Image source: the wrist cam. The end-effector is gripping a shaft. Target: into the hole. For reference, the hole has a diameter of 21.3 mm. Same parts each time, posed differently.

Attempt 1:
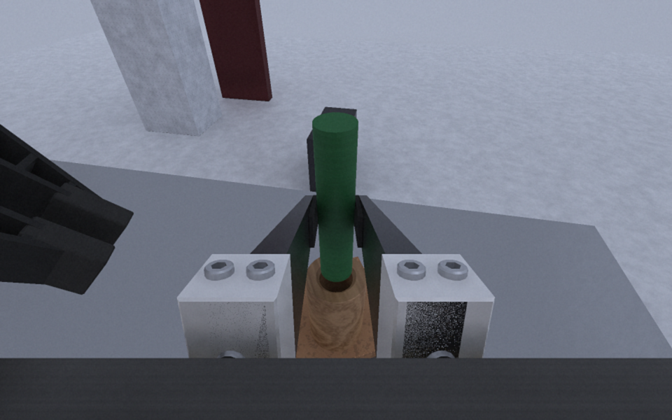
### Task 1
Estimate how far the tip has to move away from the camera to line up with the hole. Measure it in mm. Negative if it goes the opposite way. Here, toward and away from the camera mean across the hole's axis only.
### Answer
0.0
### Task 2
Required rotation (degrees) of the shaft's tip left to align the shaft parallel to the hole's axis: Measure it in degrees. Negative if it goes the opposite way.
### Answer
0
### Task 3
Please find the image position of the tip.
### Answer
(336, 268)

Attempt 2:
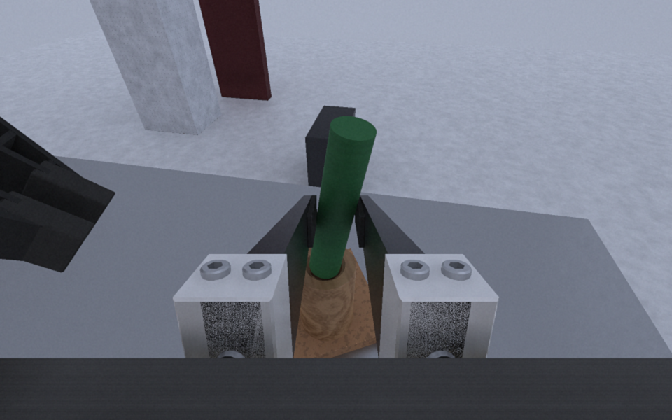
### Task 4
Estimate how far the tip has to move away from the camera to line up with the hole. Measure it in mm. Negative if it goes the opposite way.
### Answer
2.1
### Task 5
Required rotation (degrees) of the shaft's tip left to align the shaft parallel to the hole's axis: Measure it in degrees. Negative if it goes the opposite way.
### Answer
-8
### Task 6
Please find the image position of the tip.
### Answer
(324, 265)
